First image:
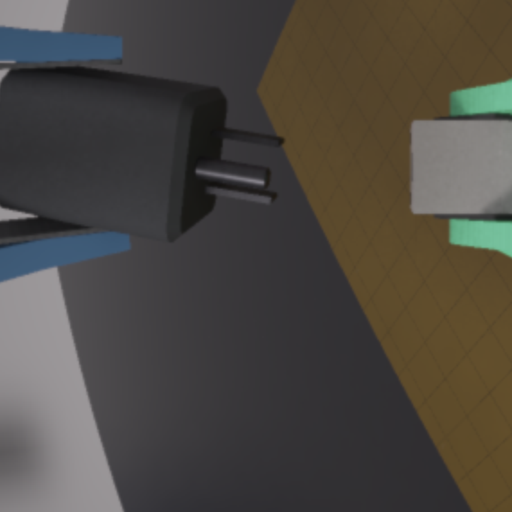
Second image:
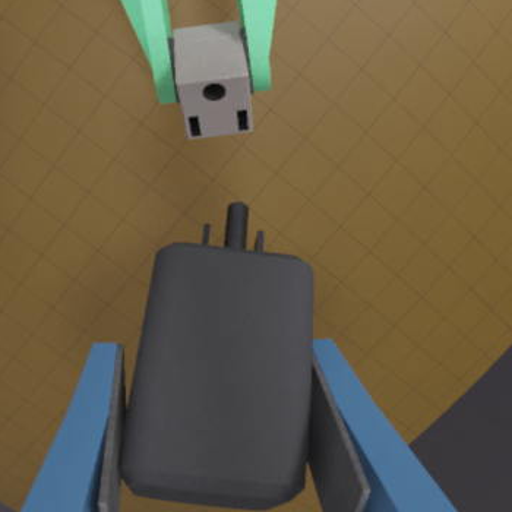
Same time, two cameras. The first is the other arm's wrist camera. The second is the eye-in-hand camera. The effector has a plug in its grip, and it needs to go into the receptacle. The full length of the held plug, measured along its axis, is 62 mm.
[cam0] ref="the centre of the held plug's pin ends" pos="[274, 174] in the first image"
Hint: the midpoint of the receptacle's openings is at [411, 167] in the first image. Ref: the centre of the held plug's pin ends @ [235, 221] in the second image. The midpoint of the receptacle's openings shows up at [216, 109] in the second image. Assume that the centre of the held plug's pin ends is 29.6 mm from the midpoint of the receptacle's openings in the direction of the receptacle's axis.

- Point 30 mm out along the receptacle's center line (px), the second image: [227, 202]
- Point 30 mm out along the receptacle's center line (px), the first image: [265, 168]
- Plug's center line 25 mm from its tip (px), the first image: [166, 155]

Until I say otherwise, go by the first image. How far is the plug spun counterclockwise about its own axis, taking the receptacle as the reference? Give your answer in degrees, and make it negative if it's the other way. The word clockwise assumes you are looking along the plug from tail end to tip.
-10

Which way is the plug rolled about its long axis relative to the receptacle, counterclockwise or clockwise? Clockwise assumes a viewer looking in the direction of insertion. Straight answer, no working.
Clockwise
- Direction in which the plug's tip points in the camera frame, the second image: [0.15, -0.79, 0.60]
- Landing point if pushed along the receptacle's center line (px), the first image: [410, 174]

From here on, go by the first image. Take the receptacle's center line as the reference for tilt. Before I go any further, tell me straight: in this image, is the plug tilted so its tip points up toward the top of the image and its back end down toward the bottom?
No

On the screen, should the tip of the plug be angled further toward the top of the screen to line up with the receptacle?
Yes
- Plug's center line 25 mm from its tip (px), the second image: [225, 320]

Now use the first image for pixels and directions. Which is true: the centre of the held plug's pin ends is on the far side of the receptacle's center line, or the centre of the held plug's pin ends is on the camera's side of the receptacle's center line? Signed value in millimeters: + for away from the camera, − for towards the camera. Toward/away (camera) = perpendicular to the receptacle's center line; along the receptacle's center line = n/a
+8.1
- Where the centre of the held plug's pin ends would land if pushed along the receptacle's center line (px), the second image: [224, 130]

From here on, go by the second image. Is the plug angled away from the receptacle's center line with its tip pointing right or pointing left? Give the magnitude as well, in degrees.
Right, 9 degrees

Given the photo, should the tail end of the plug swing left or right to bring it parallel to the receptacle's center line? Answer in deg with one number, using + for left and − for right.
-9

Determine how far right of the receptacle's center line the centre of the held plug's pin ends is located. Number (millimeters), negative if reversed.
+1.3

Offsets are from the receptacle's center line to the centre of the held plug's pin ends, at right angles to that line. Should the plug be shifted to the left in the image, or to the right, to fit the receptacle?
It should be shifted to the left.
